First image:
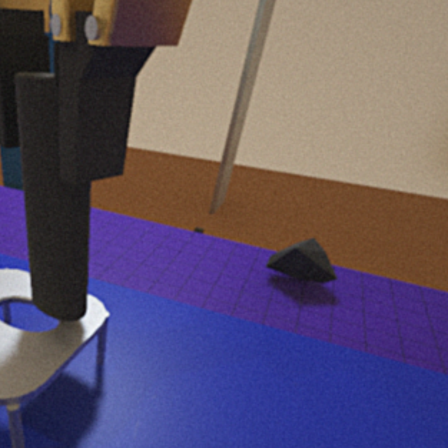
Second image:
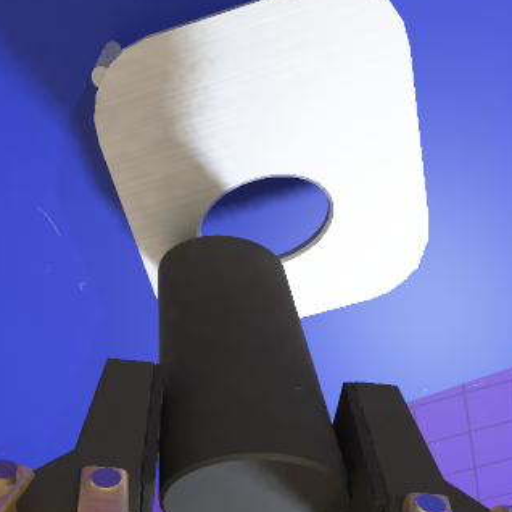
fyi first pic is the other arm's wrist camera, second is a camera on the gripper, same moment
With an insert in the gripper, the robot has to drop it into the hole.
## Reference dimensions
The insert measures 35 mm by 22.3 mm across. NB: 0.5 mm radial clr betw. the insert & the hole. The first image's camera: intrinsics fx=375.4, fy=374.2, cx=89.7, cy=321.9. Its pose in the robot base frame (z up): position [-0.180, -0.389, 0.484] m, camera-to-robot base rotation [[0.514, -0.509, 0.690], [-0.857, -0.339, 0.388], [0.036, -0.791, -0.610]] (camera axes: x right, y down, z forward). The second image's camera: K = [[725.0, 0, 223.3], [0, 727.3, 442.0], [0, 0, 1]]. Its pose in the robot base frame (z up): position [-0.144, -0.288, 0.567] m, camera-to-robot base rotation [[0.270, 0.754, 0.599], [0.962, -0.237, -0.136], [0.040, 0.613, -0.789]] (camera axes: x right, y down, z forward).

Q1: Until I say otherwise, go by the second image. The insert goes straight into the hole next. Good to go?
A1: No. Twist the insert 23° anticlockwise, as seen from its back end. Shift the insert 13.6 mm to the right and 9.1 mm nearer to the camera. Then push it straight in.

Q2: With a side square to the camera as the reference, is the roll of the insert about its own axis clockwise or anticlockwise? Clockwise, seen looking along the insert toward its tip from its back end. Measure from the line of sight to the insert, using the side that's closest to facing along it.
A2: Clockwise
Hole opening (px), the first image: (25, 312)
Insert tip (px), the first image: (58, 303)
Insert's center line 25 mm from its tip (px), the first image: (57, 255)
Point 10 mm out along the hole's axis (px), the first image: (24, 295)
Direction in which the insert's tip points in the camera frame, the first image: [-0.03, 0.81, 0.58]
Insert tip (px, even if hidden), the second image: (222, 273)
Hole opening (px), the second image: (265, 223)
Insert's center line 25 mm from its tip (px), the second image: (229, 318)
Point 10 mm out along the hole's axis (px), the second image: (268, 238)
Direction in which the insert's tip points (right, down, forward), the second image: [-0.07, -0.63, 0.78]
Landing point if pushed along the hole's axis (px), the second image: (221, 263)
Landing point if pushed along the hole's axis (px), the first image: (58, 314)

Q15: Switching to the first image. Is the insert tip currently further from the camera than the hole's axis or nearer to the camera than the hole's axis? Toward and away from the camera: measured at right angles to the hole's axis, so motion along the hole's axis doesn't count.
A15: Nearer

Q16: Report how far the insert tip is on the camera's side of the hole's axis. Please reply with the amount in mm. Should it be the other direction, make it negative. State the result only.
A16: +3.2
